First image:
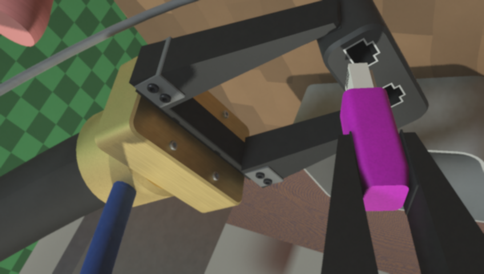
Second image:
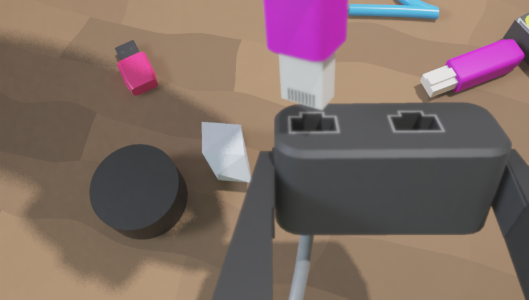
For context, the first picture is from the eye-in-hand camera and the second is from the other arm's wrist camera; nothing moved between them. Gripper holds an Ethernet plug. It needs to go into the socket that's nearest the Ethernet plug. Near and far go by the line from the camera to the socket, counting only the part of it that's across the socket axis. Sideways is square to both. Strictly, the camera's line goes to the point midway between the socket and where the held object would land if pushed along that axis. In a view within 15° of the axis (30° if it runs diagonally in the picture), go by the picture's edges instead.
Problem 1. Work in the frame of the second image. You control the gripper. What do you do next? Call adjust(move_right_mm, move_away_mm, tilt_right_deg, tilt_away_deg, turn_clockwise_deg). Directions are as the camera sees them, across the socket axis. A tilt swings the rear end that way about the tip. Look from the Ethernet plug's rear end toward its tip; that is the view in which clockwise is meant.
adjust(1.8, 4.2, 2, 5, -32)
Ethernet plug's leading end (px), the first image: (355, 75)
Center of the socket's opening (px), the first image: (360, 55)
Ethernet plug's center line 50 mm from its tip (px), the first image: (381, 187)
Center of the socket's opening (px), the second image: (313, 124)
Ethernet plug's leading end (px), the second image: (307, 97)
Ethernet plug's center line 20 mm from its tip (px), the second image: (306, 24)
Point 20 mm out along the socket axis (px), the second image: (316, 56)
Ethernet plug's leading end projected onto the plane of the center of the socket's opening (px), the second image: (306, 132)
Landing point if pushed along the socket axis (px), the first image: (348, 57)
